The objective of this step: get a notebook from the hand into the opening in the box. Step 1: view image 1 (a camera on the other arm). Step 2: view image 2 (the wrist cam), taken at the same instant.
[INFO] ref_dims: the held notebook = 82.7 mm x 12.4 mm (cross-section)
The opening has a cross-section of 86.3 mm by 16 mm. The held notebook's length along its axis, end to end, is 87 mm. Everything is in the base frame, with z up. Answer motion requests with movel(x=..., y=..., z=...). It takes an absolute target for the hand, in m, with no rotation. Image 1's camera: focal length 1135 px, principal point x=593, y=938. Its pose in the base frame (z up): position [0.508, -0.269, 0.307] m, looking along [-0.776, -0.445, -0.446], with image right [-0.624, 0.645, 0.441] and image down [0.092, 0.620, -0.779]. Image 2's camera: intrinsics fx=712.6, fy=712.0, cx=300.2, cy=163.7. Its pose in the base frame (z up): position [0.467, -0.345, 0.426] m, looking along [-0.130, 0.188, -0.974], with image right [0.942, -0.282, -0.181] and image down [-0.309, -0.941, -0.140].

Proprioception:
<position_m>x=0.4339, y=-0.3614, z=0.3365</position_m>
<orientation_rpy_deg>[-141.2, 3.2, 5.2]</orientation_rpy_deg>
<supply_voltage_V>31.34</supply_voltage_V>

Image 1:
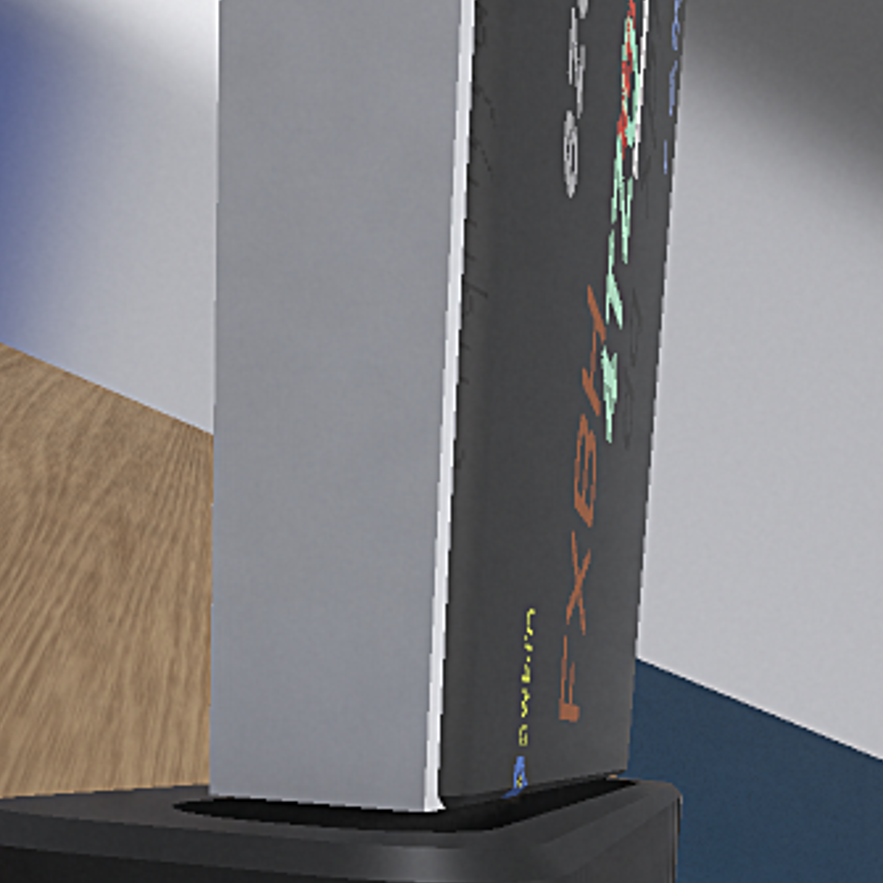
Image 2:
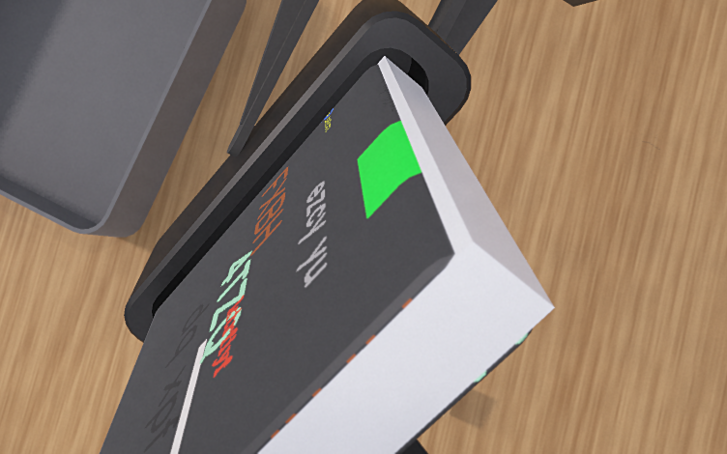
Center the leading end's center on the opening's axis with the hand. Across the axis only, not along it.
movel(x=0.4352, y=-0.3608, z=0.3368)
